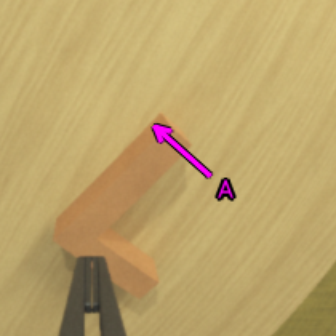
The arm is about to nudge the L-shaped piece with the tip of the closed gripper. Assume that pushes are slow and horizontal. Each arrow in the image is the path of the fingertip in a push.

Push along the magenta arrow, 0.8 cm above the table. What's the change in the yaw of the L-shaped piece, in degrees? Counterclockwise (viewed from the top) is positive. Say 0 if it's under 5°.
19
